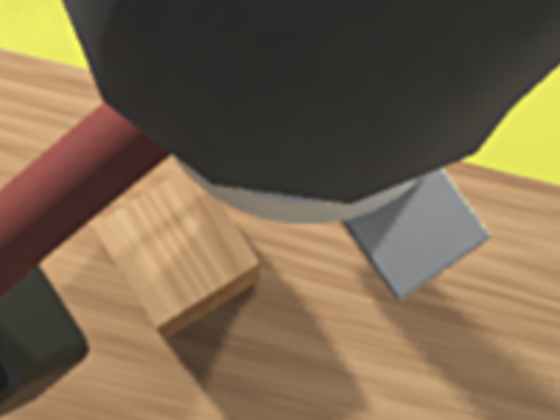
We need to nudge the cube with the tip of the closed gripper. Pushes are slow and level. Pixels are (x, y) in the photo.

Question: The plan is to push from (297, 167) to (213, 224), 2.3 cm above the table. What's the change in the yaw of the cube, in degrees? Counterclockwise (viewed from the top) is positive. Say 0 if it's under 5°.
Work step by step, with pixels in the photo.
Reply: In the photo, it goes mostly left.
The center of mass is at (178, 253). Projected to the push's height, it's at (176, 247).
The push's line passes through the center of mass.
Pushing left, through the center of mass, slides it with almost no turn.
Answer: 0
